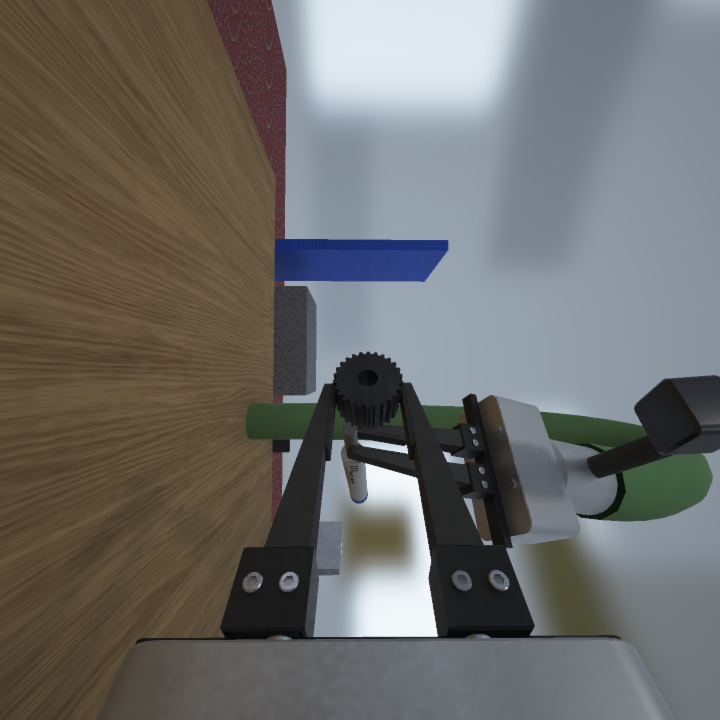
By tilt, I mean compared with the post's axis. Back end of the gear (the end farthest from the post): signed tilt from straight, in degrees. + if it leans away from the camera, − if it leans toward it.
3°
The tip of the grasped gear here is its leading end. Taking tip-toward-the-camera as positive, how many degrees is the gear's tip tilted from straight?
3 degrees
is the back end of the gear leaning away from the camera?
yes
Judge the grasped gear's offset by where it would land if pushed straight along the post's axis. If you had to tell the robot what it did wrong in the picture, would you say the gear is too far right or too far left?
I'd say it's too far right.
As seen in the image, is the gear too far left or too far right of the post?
Too far right
